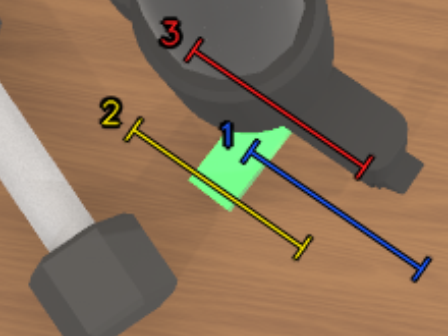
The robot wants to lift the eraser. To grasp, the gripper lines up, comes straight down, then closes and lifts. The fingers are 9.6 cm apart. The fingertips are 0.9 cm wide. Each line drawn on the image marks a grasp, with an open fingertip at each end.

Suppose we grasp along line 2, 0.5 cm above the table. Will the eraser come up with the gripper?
Yes.
